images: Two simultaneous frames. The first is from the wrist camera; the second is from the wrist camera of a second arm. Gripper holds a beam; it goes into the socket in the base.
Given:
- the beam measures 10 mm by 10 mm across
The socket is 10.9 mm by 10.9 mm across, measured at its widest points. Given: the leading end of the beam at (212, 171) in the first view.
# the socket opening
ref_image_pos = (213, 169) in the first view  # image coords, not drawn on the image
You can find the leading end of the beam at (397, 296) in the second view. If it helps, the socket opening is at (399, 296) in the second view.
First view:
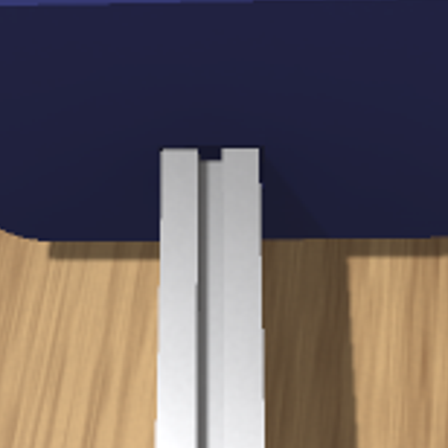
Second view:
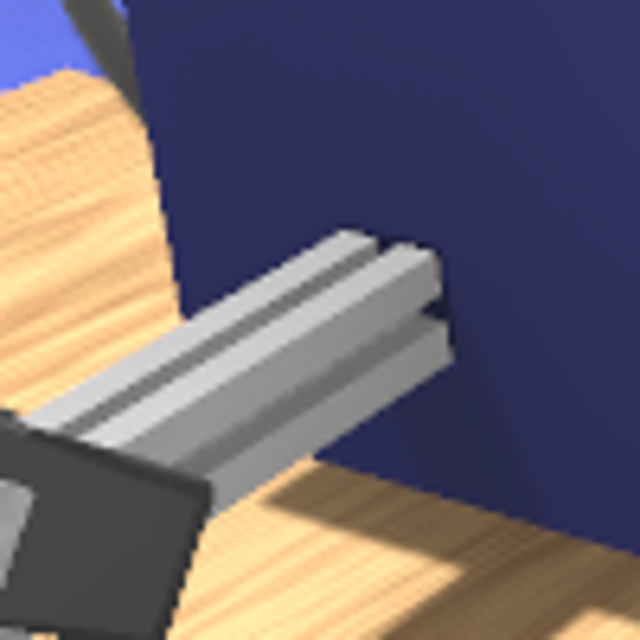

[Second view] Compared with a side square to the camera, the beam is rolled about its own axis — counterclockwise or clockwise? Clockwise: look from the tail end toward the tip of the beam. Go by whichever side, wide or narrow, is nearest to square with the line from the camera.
clockwise
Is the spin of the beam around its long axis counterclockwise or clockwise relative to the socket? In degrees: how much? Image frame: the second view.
0°
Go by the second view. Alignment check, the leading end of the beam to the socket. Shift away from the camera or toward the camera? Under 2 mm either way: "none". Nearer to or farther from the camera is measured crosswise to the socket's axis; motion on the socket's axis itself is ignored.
none
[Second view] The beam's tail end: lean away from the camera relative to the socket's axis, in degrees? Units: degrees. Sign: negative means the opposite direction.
0
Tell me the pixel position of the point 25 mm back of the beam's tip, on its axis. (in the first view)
(212, 399)
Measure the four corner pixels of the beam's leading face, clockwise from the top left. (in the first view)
(162, 150), (258, 148), (259, 190), (169, 192)
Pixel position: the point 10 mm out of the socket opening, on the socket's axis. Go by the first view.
(212, 255)
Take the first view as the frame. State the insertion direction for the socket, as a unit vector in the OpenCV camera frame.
[0.01, -0.90, 0.44]
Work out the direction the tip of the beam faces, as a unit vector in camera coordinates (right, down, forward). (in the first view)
[0.00, -0.90, 0.44]
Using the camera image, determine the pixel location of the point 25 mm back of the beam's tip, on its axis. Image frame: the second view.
(186, 426)
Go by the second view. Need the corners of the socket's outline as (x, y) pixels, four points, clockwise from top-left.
(340, 224), (442, 248), (458, 368), (358, 342)
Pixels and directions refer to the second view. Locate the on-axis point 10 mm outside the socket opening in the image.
(318, 345)
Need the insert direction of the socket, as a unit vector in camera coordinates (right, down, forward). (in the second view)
[0.56, -0.43, 0.71]
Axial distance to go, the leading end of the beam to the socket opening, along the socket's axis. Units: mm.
0.2 mm
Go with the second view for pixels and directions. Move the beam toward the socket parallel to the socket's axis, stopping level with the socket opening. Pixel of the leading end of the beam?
(398, 295)
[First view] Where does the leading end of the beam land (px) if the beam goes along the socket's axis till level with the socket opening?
(212, 169)
